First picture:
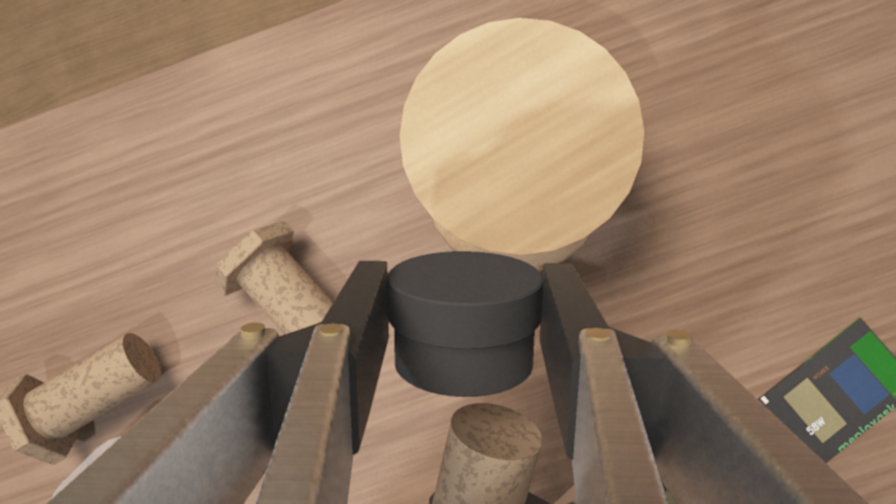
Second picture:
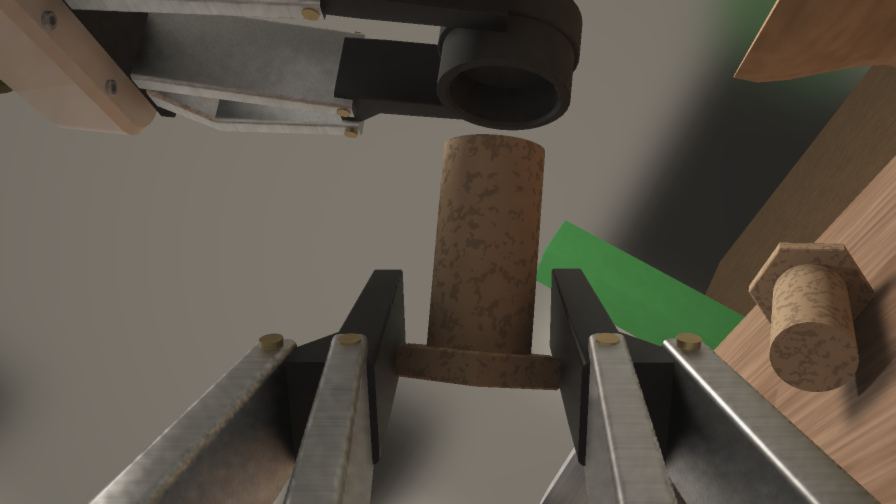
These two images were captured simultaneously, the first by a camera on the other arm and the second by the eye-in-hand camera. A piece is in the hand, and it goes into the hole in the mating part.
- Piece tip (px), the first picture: [496, 429]
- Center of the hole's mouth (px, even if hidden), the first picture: [463, 362]
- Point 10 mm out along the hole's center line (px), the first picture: [463, 395]
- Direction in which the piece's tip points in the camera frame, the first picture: [0.19, -0.92, -0.34]
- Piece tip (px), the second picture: [494, 149]
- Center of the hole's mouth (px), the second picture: [502, 98]
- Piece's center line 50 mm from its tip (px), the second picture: [479, 342]
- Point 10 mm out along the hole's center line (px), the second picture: [498, 130]
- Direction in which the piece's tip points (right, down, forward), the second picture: [0.08, -0.99, 0.12]
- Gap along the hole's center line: 21 mm
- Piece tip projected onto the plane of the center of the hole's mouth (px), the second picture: [502, 80]
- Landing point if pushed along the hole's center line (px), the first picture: [498, 364]
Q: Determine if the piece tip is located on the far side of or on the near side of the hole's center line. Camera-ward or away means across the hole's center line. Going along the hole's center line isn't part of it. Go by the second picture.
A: Near side
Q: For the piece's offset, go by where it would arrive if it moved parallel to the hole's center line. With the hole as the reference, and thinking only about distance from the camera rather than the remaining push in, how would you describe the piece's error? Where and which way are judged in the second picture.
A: Closer to the camera than the target
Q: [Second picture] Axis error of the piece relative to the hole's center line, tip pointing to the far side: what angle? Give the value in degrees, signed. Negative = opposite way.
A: -11
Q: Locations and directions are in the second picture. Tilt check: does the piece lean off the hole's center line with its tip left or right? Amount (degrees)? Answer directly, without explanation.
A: Left, 2°
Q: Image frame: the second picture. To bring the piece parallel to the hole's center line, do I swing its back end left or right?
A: Left
